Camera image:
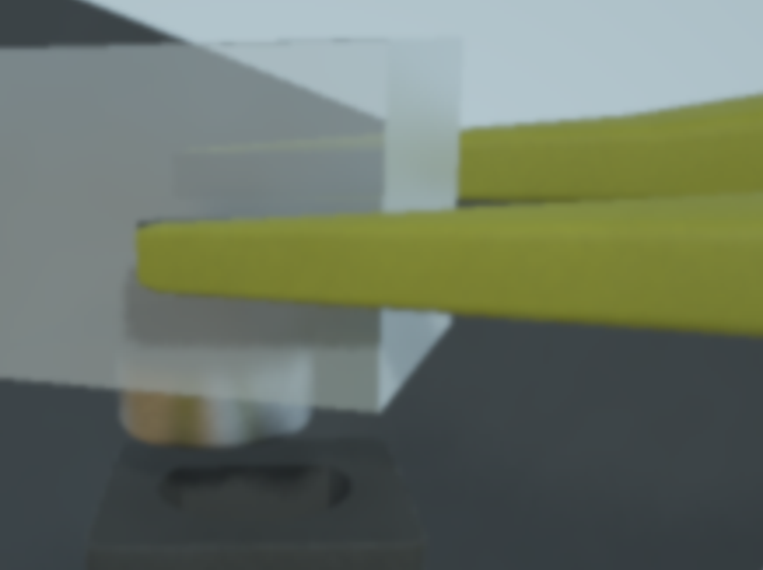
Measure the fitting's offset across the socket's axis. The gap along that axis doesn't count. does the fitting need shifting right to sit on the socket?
yes

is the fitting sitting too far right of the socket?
no

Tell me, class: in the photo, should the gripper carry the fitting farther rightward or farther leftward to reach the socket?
It should carry it farther rightward.

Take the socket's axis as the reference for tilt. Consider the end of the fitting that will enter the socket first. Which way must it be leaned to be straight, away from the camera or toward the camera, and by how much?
Toward the camera, 2°

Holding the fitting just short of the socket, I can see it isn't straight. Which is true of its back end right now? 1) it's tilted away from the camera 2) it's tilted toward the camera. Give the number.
2

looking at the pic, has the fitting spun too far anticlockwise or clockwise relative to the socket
clockwise

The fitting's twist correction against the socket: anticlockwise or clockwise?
The twist correction is anticlockwise.

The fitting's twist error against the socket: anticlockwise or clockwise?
The twist error is clockwise.
